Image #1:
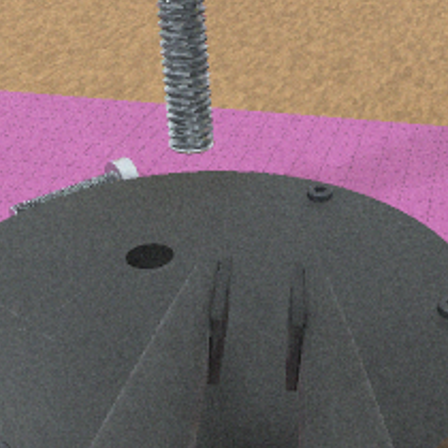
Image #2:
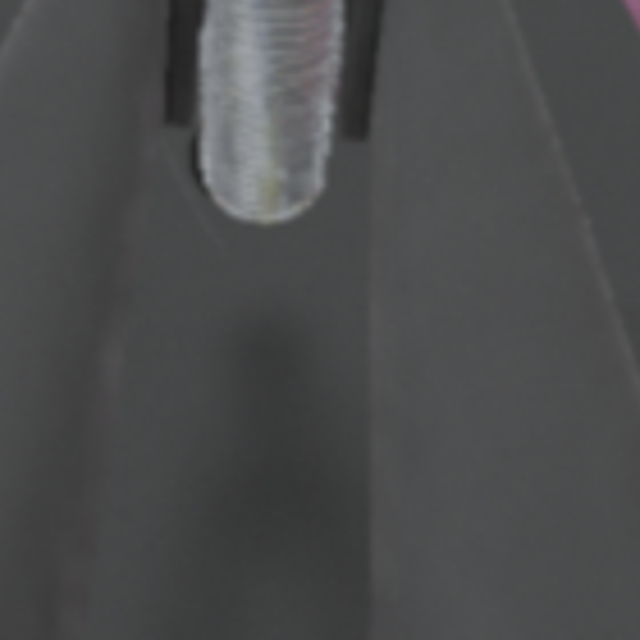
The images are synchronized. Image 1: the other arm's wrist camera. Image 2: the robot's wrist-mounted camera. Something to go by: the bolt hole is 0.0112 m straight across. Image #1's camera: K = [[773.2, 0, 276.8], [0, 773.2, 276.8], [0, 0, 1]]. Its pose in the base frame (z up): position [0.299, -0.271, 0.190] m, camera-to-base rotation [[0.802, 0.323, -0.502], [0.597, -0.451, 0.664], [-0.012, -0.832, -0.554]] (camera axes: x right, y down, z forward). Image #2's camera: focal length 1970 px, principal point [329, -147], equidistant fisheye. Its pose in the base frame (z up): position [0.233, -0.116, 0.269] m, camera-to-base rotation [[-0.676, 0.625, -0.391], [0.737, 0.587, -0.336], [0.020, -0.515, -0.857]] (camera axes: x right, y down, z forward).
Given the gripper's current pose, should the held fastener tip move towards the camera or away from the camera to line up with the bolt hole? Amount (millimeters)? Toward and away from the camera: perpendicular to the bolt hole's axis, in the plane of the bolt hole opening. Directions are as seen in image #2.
11.8 mm away

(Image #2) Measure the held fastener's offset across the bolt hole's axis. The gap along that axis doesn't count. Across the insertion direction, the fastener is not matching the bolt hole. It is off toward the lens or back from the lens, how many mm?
Toward the lens, 11.8 mm.

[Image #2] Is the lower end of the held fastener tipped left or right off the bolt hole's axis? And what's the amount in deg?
2° left

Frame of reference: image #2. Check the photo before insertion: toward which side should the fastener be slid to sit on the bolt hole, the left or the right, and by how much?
The left, 1.4 mm

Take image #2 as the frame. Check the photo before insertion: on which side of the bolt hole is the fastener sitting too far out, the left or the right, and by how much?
The right, 1.4 mm
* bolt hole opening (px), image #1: [149, 256]
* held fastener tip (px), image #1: [191, 146]
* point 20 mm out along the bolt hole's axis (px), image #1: [140, 178]
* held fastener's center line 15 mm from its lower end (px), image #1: [186, 77]
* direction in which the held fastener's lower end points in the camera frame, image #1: [0.02, 0.85, 0.52]
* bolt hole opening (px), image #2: [247, 155]
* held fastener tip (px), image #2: [263, 168]
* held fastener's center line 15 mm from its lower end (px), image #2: [269, 92]
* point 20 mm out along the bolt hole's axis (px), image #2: [243, 67]
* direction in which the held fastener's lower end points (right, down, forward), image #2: [-0.06, 0.51, 0.86]
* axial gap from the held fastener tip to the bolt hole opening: 25.9 mm
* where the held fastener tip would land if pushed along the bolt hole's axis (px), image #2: [266, 271]
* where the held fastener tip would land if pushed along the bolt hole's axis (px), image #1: [199, 248]
